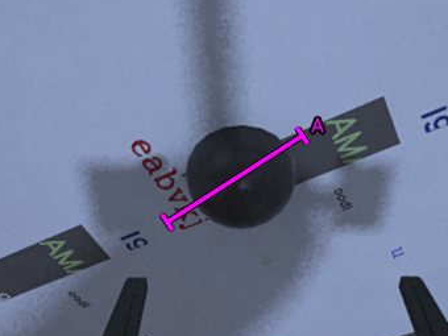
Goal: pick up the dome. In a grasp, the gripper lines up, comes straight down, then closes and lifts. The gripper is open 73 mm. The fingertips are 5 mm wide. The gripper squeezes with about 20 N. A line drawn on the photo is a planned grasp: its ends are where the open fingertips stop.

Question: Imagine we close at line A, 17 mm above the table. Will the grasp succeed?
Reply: No.
